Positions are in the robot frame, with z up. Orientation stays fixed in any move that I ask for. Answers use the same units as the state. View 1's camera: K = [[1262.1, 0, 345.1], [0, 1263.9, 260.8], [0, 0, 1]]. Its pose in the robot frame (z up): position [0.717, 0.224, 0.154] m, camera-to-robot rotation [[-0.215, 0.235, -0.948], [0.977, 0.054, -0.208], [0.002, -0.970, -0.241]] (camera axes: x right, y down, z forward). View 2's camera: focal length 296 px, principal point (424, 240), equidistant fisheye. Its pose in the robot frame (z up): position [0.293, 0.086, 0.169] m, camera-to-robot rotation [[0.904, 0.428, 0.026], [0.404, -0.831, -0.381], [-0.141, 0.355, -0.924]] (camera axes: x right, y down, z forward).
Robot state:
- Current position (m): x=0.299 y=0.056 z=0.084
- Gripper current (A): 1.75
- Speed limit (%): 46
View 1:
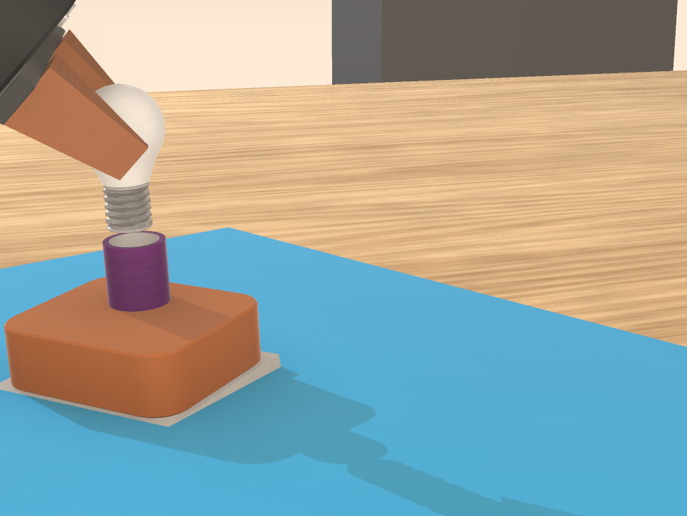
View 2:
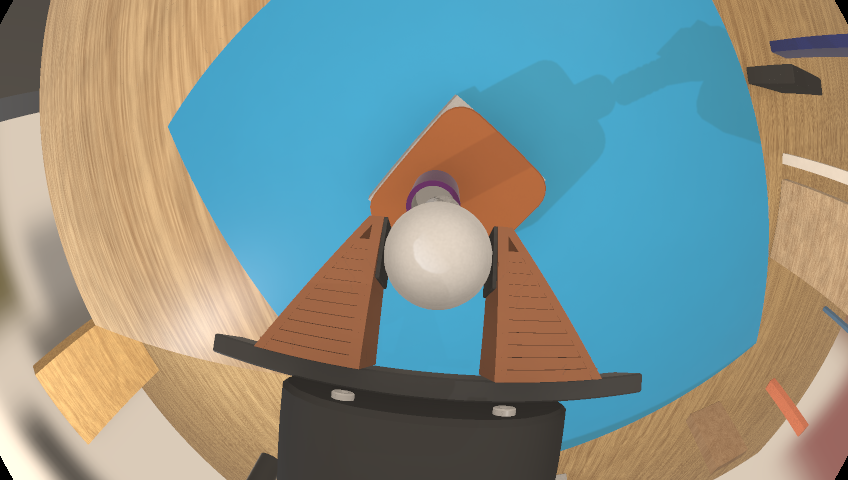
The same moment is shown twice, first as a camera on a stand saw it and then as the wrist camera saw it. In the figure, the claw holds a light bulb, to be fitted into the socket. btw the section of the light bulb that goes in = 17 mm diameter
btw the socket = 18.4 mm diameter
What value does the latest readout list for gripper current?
1.75 A

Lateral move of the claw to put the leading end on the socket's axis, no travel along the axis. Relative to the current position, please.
x=-0.004 y=0.000 z=0.000
